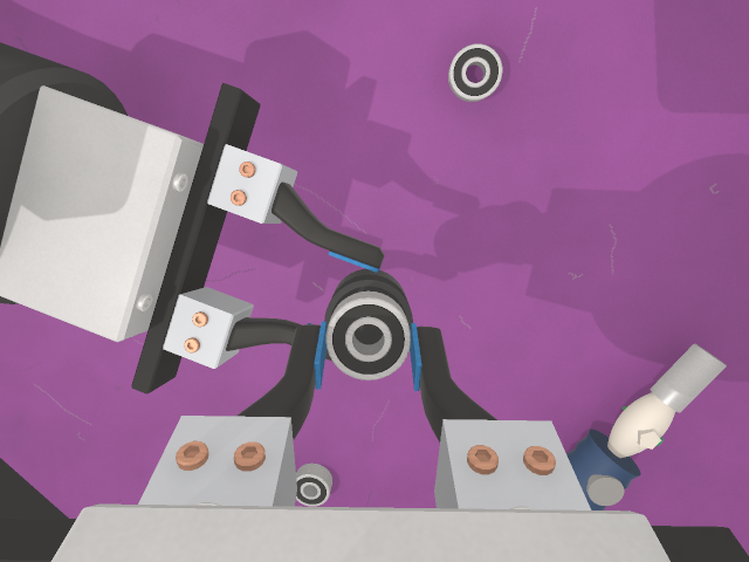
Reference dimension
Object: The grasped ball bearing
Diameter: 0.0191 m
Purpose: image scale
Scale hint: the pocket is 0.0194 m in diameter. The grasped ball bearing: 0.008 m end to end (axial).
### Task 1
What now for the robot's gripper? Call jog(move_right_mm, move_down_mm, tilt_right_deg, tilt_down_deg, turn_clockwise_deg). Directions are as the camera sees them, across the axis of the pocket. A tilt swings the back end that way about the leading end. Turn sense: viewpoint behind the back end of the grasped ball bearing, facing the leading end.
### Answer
jog(0.0, -0.1, 0, 0, 0)
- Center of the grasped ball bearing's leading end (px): (368, 330)
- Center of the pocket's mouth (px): (368, 324)
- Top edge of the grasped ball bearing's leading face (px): (368, 291)
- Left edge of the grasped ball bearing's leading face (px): (329, 330)
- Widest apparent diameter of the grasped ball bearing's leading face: 79 px
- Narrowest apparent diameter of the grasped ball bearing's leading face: 77 px
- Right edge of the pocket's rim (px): (406, 324)
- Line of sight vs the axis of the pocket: 14°
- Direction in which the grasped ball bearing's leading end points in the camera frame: [-0.01, -0.14, 0.99]

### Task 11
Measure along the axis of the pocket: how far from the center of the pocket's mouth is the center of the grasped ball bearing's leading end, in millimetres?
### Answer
Hard to tell when looking along the axis: about 0 to 10 mm. A side view would settle it.
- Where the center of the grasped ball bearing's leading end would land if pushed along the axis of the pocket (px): (368, 324)
